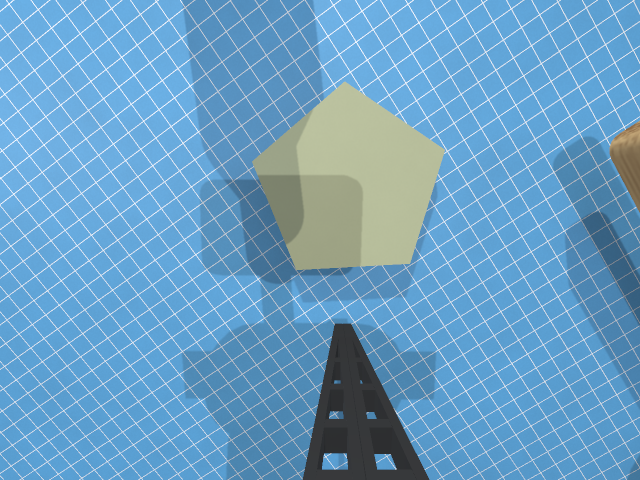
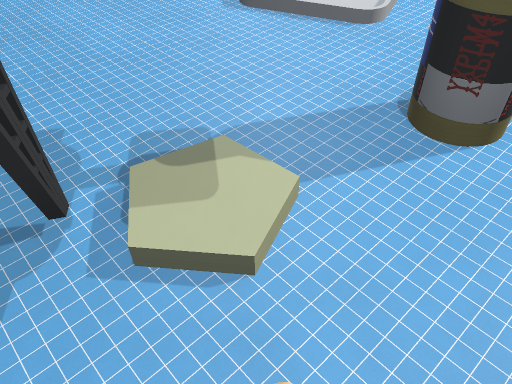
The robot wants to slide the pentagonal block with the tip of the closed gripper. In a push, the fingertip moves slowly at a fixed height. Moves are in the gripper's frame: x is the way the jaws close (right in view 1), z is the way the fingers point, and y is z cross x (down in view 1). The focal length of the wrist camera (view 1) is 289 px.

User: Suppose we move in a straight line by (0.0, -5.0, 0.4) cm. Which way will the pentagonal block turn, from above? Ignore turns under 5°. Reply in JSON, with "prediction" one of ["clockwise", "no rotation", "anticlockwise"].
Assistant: {"prediction": "no rotation"}
